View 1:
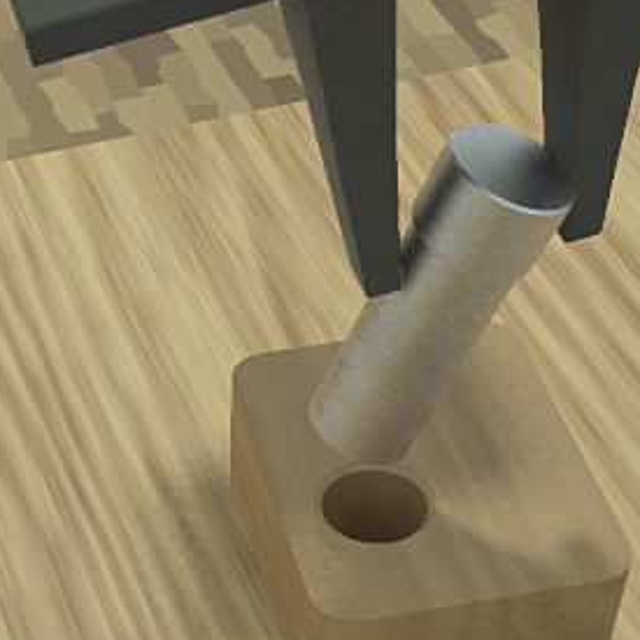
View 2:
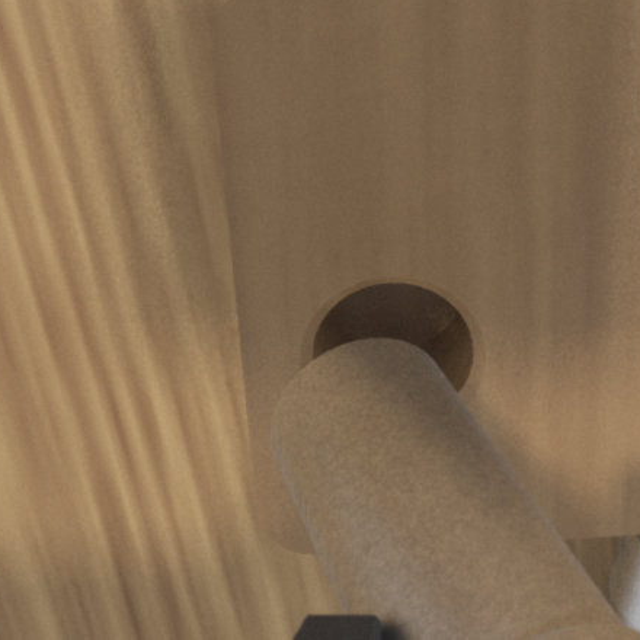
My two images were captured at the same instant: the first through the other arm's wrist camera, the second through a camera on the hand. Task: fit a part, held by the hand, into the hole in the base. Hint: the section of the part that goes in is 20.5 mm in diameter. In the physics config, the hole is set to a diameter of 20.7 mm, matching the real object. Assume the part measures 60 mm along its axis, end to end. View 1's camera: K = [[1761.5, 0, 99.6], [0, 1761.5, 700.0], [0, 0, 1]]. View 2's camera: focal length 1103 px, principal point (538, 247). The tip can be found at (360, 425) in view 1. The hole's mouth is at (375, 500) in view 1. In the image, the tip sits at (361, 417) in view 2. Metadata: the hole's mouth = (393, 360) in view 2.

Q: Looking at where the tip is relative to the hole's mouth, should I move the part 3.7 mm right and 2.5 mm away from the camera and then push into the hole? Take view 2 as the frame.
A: Not yet. Tilt the part's rear end 20° left and 5° toward the camera, pivoting on its tip. Then make that move, and guide it straight in.
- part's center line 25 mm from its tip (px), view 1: (419, 325)
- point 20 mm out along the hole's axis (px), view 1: (383, 422)
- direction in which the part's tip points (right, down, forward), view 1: [-0.31, 0.59, 0.75]
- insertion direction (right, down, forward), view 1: [0.04, 0.64, 0.77]
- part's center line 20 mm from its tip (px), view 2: (426, 531)
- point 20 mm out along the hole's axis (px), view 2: (394, 447)
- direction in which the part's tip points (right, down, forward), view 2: [-0.45, -0.44, 0.78]
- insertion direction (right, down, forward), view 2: [-0.12, -0.39, 0.91]
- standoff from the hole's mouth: 17.7 mm
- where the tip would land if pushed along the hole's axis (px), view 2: (364, 343)
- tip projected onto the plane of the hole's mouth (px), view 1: (353, 494)

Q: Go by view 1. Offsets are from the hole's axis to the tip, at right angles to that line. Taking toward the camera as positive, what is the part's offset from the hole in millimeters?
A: -1.3 mm
